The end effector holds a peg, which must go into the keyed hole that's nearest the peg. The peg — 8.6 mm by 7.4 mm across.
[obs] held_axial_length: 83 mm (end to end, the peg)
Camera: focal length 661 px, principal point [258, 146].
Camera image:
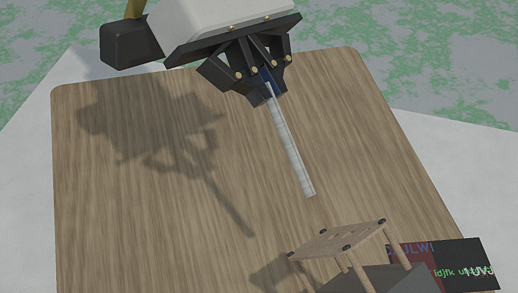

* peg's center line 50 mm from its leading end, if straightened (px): [274, 132]

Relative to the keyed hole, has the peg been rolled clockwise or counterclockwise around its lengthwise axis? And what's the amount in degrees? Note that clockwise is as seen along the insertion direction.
Unclear from this view: somewhere between 16° clockwise and 21° counterclockwise. I'd look again from closer, or from another side.

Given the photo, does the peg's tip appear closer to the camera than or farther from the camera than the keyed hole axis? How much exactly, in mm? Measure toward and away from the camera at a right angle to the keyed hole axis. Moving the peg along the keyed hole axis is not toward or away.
Can't tell exactly from this view: somewhere between 6.0 mm closer and 8.0 mm farther. I'd look again from closer, or from another side.
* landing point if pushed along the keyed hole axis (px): [333, 236]

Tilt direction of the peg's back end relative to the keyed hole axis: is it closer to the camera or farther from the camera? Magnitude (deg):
farther, 1°
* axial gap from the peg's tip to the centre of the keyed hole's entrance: 31.8 mm
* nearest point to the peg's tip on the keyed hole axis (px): [310, 196]
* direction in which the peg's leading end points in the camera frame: [0.39, 0.92, 0.03]
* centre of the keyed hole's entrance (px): [333, 236]
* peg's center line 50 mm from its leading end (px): [282, 128]
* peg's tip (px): [310, 195]

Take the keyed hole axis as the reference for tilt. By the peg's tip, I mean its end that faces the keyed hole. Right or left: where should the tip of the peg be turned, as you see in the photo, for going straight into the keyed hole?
right
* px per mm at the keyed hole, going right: 1.5
